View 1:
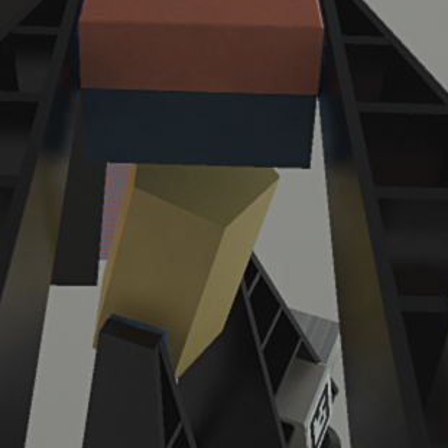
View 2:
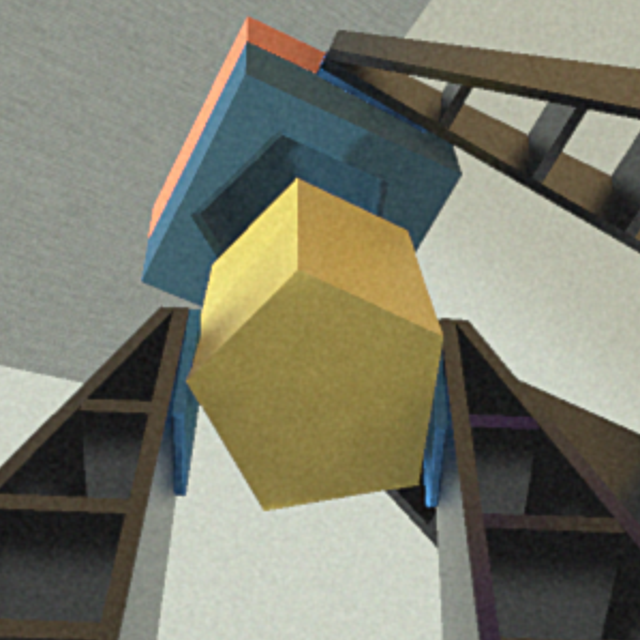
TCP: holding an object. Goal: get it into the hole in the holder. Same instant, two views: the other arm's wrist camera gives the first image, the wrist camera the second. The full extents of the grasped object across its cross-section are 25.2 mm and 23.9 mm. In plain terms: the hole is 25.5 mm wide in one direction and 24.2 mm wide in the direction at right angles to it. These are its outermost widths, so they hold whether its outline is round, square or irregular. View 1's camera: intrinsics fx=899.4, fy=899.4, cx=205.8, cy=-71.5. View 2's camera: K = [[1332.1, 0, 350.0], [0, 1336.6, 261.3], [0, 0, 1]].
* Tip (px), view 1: (202, 162)
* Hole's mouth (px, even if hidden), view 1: (198, 101)
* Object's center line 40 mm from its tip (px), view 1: (156, 311)
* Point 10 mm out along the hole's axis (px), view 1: (197, 150)
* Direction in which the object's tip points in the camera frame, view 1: [0.22, -0.83, -0.51]
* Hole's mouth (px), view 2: (299, 229)
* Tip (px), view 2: (315, 278)
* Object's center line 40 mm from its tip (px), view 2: (321, 389)
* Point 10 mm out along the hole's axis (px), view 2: (301, 264)
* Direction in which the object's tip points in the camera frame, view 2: [-0.04, -0.26, 0.96]
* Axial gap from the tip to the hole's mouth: 1.0 cm
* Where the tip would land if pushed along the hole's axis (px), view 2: (313, 241)
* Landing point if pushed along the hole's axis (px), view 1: (204, 110)
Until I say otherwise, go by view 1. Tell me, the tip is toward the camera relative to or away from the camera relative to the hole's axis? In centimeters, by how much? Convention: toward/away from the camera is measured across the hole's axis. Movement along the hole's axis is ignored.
Toward, 0.2 cm
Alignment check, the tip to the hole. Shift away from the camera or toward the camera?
Away
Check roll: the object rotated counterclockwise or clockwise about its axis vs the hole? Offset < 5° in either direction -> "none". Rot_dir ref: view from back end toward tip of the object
none
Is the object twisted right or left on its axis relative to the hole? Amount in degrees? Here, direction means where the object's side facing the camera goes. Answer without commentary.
0°
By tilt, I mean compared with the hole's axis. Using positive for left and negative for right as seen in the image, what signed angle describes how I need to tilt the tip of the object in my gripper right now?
11°
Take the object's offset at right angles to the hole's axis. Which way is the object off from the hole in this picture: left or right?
right
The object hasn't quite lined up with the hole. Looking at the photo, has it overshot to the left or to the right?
It has overshot to the right.
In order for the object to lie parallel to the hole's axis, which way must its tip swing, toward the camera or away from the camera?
Away
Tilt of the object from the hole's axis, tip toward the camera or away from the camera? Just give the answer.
Toward
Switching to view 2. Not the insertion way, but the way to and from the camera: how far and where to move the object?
2 mm closer to the camera
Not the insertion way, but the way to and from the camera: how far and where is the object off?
2 mm too far from the camera
